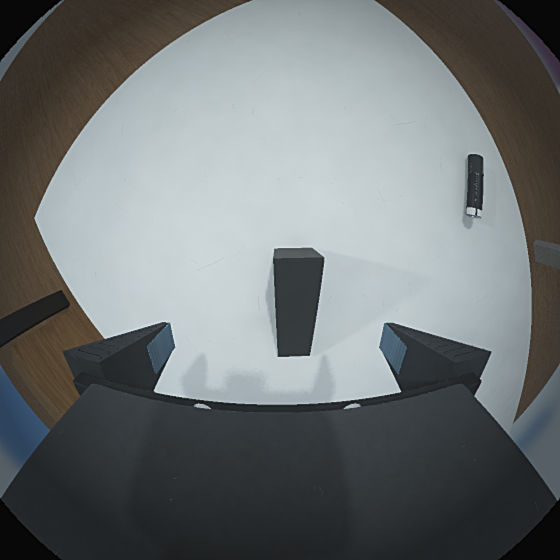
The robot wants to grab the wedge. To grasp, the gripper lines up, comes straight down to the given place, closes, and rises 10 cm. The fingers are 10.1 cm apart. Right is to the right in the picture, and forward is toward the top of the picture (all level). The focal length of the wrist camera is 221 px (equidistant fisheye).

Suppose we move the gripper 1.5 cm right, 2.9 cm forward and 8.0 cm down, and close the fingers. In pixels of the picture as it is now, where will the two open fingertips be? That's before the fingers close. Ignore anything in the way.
(231, 251) and (360, 252)

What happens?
It's held firmly, and lifts cleanly.

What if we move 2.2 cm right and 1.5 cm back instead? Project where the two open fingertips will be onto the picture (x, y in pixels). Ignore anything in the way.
(219, 364) and (410, 356)

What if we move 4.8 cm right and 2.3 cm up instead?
(270, 371) and (476, 346)

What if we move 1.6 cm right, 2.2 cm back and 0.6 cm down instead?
(211, 366) and (393, 361)

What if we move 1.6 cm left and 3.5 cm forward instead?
(134, 264) and (360, 263)

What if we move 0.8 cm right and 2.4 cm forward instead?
(178, 289) and (402, 289)

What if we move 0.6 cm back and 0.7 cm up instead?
(170, 353) and (384, 353)

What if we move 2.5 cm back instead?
(182, 375) and (371, 375)
